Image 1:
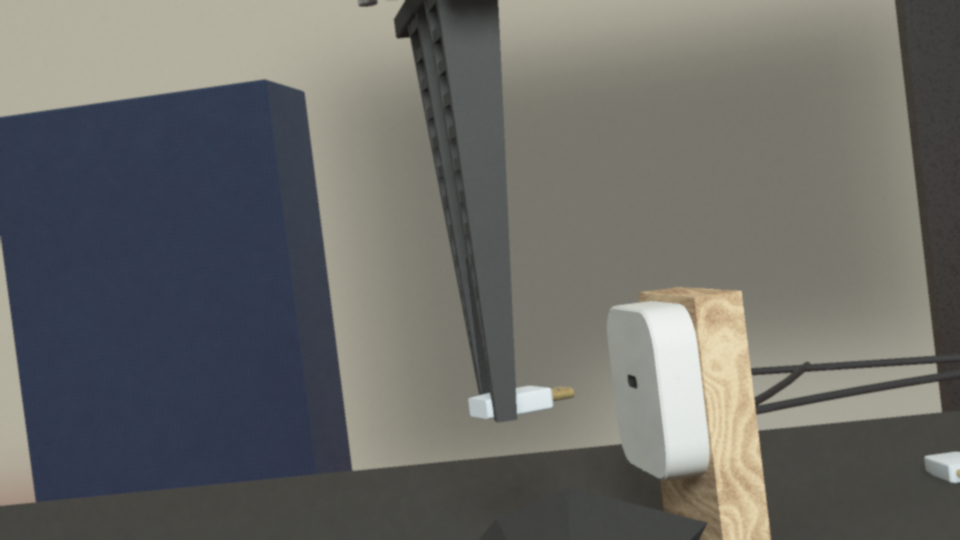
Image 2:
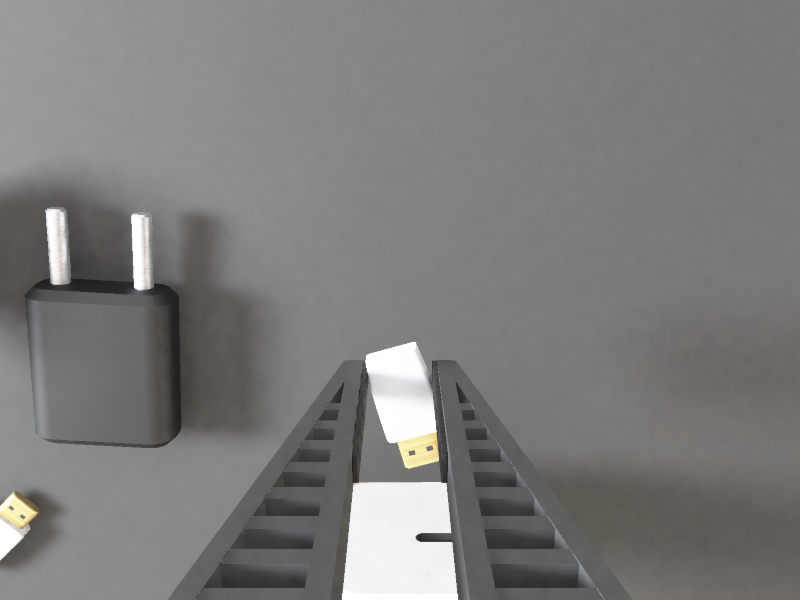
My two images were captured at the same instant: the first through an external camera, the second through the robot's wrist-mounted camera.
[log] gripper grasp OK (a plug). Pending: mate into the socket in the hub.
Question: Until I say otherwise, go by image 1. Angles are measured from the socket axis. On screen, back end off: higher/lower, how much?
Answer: Lower, 2°
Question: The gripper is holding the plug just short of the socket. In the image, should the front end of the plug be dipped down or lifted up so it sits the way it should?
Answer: down
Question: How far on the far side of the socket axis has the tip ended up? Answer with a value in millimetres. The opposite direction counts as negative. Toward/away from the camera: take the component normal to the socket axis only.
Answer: -2.7
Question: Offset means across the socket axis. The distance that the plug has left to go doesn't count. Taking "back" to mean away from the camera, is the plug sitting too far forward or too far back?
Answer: too far forward
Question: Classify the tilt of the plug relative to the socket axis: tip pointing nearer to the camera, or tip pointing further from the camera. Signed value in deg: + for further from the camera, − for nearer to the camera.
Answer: 16
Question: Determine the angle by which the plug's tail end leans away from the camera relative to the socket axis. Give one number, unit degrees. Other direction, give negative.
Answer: -16
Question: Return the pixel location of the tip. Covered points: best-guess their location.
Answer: (567, 392)
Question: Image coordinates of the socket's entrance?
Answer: (632, 381)
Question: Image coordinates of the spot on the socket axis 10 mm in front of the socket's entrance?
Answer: (593, 387)
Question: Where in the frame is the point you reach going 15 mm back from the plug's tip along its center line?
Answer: (513, 401)
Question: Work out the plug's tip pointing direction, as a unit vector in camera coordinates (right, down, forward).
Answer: [0.89, -0.12, 0.43]
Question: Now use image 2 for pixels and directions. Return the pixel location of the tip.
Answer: (425, 462)
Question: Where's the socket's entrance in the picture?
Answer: (437, 537)
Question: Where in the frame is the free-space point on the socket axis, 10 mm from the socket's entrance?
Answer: (437, 494)
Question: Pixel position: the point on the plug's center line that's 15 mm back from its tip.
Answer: (404, 396)
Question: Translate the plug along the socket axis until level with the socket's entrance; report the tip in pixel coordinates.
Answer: (424, 537)
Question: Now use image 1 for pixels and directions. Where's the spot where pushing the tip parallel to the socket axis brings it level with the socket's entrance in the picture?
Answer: (635, 382)
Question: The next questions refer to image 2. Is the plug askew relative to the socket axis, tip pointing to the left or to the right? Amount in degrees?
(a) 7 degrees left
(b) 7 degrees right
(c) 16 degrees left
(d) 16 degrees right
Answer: d
